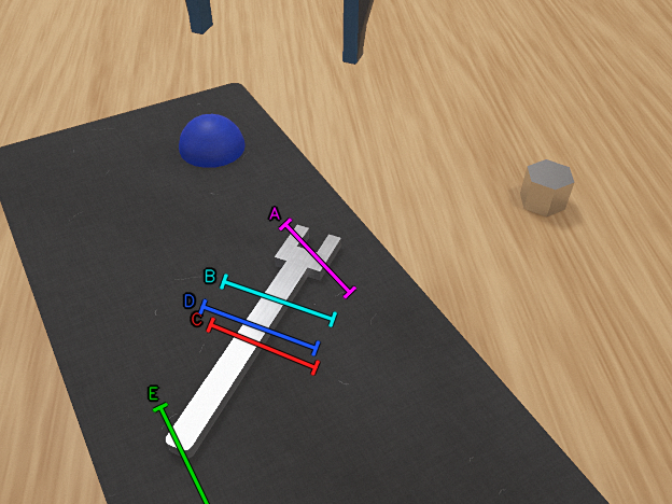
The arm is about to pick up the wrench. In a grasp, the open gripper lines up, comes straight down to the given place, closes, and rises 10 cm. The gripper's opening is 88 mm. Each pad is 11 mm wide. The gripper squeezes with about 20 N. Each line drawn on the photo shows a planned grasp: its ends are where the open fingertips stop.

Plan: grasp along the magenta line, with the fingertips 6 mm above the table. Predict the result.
It swings in the fingers, since they grip too far from its center of mass.
